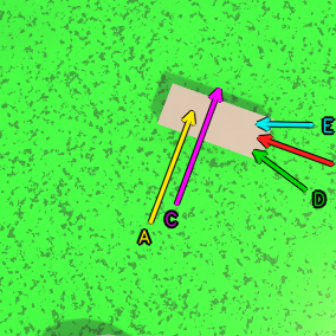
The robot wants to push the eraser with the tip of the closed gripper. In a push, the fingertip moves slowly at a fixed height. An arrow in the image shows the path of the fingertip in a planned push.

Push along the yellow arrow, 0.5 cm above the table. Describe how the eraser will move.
It slides, and turns clockwise by about 30° (seen from above).
